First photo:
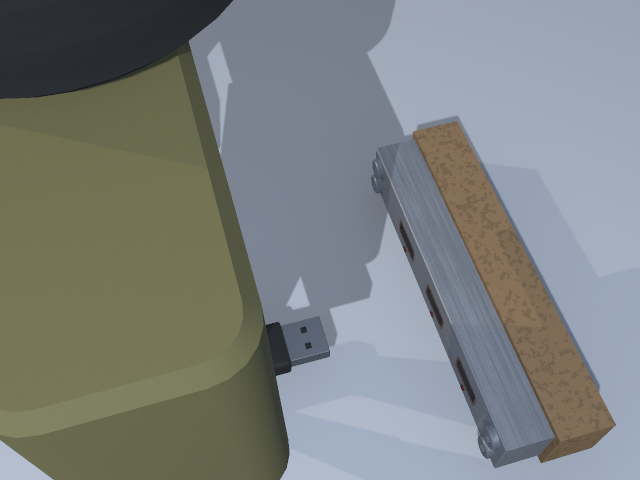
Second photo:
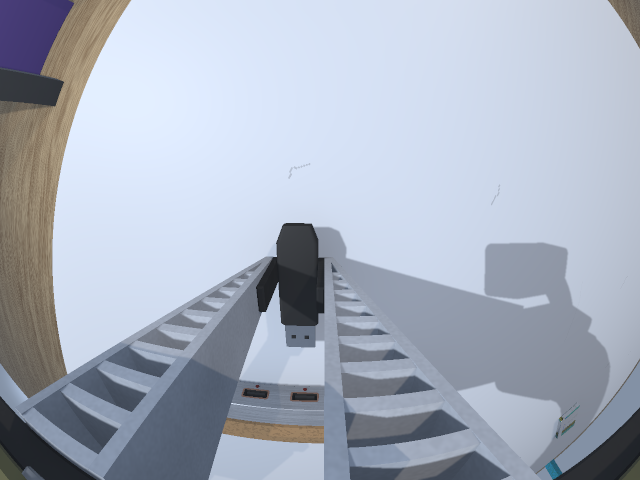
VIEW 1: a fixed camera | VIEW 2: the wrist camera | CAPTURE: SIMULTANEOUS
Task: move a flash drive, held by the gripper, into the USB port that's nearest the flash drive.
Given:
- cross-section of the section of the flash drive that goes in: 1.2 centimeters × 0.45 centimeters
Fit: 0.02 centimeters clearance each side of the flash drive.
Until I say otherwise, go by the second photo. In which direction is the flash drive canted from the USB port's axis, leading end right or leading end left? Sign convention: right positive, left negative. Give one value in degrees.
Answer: 0

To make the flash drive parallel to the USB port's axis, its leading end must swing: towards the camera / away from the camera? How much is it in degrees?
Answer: towards, 1°

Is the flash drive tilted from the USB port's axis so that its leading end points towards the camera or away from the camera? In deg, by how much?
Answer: away, 1°

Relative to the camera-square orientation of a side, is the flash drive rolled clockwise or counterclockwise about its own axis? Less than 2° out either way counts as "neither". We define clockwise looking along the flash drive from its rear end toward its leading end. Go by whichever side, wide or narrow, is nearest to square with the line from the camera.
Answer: clockwise

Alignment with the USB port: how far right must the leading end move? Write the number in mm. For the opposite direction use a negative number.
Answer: 0.0

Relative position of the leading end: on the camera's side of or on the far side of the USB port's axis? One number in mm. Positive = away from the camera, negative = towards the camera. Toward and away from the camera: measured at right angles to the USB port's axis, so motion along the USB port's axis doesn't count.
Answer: 0.0

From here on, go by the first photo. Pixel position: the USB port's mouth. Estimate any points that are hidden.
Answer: (434, 306)

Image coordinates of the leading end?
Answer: (324, 336)

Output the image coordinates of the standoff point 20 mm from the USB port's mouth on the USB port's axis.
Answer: (372, 323)

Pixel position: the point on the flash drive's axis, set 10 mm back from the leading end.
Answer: (292, 344)

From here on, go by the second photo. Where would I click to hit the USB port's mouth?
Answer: (304, 396)

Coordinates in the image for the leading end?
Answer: (301, 344)

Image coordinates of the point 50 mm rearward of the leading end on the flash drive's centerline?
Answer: (297, 228)

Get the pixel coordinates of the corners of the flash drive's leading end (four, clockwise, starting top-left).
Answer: (287, 340), (315, 341), (315, 347), (286, 347)

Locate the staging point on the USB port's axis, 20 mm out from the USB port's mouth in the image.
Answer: (302, 369)

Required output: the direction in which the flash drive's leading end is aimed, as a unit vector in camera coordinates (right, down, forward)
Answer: [-0.01, 0.97, 0.25]

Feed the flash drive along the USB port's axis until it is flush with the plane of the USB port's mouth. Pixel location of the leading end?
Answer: (304, 396)

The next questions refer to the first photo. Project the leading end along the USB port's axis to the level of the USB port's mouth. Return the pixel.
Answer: (434, 306)

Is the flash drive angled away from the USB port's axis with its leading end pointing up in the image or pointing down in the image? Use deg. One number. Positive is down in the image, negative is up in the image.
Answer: 1
